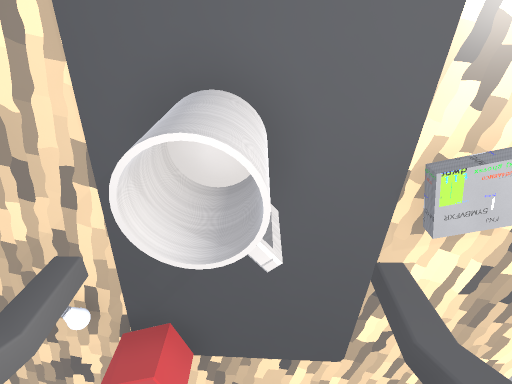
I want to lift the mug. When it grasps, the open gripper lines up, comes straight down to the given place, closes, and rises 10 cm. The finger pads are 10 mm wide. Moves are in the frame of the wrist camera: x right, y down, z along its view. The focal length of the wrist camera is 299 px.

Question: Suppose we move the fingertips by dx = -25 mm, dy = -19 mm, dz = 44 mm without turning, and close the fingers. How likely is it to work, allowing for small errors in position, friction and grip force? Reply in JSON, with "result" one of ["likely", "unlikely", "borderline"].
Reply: {"result": "likely"}

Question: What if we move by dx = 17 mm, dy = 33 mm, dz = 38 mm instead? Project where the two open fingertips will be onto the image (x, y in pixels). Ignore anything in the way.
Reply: (166, 315) and (377, 319)

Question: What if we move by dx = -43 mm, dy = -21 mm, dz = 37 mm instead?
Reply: (39, 202) and (251, 206)

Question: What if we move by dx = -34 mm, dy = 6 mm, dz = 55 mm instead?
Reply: (80, 251) and (268, 255)

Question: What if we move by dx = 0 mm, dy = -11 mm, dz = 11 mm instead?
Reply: (102, 231) and (361, 236)
